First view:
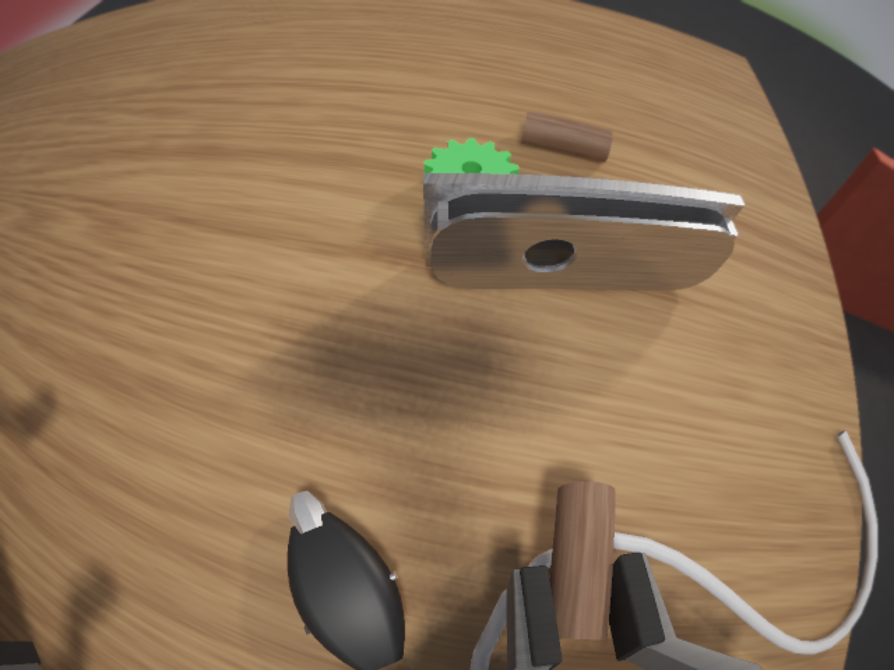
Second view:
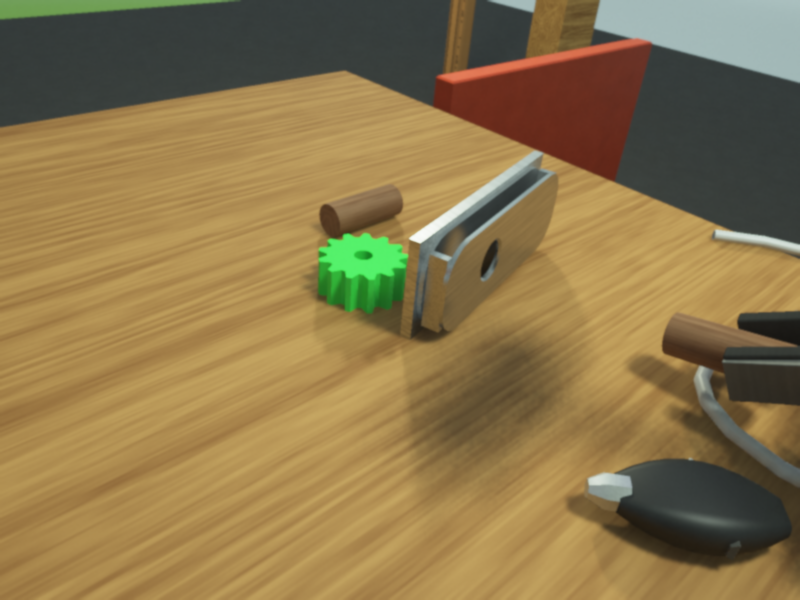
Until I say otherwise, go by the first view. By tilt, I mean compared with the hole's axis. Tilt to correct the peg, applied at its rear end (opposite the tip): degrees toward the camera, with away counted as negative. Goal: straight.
-15°
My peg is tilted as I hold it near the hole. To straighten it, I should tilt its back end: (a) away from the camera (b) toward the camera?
a
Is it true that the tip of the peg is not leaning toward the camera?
Yes
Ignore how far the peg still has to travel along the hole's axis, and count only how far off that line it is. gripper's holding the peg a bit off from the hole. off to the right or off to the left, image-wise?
to the right
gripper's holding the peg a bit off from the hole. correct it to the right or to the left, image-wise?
to the left
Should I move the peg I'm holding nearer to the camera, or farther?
I should move it nearer.
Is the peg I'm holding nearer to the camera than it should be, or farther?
It's farther than it should be.
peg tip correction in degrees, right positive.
-7
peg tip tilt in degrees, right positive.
7
